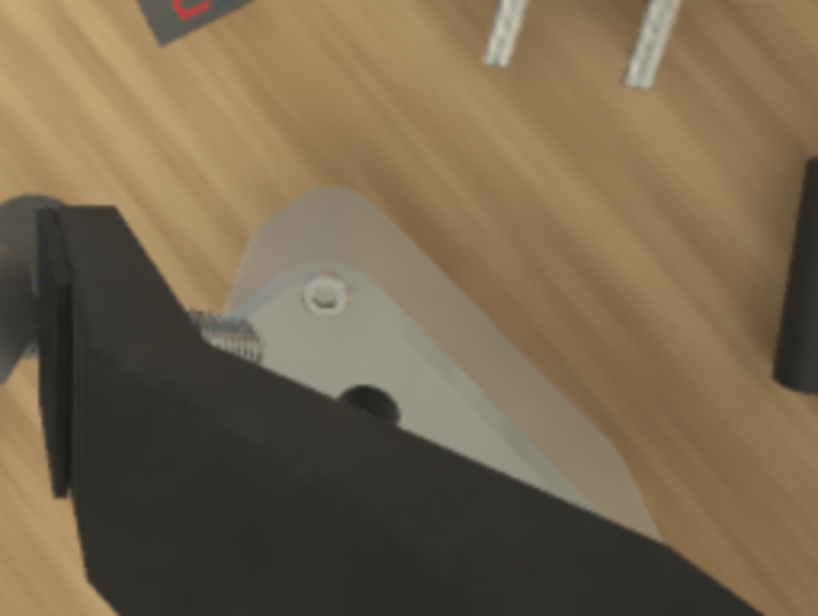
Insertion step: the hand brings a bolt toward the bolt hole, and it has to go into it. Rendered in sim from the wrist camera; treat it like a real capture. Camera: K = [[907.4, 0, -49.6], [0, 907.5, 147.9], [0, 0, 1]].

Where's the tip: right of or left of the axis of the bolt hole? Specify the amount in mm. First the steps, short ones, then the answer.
Tip at (238, 350), bolt hole at (367, 413)
Gap along the axis ≈ 20.2 mm
Pushed straight in, it lands at (255, 292)
Its miss has a component of 125.8 px left
Scale that way ≈ 7.55 px/mm
Offset = 125.8 / 7.55 = 16.7 mm
Final answer: left, 16.7 mm

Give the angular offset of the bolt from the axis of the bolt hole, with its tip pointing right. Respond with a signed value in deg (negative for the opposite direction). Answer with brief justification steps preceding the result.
Tip at (238, 350)
30 mm back along its center line: (79, 326)
If it were straight, that would be at (200, 480)
The difference has a component of 143.7 px left
At about 10.1 px/mm, that's 143.7 / 10.1 = 14.2 mm
Its rear end leans asin(14.2 / 30) = 28° that way, so its tip points right
Final answer: 28

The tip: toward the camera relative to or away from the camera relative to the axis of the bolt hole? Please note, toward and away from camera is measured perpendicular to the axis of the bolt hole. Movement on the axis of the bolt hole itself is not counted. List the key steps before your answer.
Tip at (238, 350), bolt hole at (367, 413)
Gap along the axis ≈ 20.2 mm
Pushed straight in, it lands at (255, 292)
Its miss has a component of 98.3 px toward the camera
Scale that way ≈ 6.39 px/mm
Offset = 98.3 / 6.39 = 15.4 mm
Final answer: toward

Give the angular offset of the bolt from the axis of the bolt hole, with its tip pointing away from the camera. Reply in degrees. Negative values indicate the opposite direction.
24
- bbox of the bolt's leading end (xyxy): [212, 319, 266, 381]
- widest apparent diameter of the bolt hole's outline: 67 px
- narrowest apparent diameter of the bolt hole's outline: 54 px
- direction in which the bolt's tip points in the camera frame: [0.75, 0.22, 0.62]
